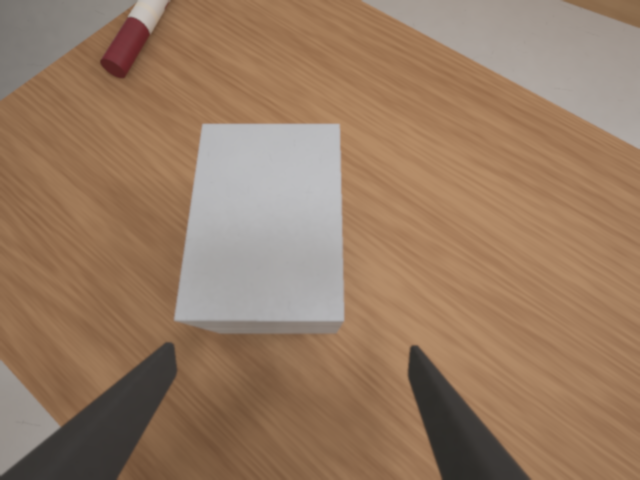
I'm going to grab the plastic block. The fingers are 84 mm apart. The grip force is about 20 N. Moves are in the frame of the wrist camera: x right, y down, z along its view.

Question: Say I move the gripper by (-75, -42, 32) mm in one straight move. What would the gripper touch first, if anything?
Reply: The plastic block
